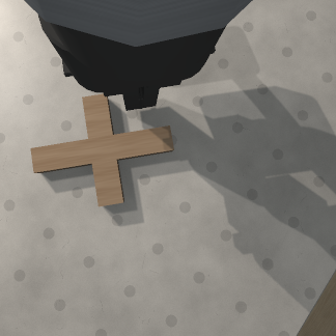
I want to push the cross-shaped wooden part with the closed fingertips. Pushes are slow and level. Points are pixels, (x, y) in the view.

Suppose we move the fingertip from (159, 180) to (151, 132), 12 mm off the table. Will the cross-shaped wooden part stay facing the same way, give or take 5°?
No
